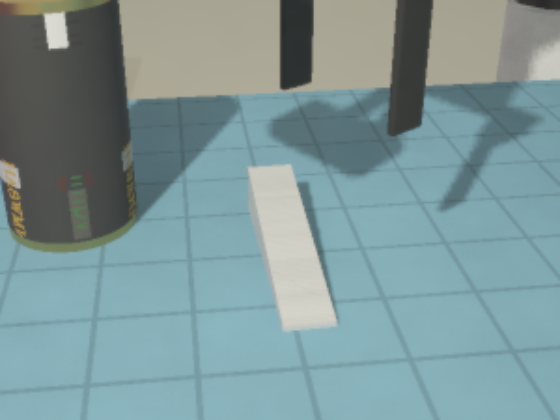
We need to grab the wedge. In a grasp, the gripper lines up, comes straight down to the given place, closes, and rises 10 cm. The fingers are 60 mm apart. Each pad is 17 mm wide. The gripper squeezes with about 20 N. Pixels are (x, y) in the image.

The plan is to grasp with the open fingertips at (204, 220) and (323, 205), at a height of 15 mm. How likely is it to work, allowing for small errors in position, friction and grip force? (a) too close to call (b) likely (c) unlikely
b
